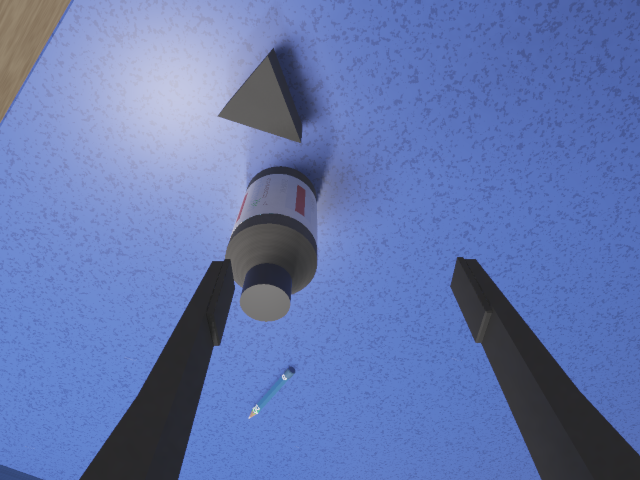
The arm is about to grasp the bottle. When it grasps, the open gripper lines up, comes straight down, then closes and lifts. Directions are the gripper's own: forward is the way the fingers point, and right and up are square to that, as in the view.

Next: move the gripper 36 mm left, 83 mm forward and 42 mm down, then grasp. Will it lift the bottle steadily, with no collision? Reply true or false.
true

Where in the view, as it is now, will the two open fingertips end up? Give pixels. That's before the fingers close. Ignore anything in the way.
(207, 243) and (343, 242)
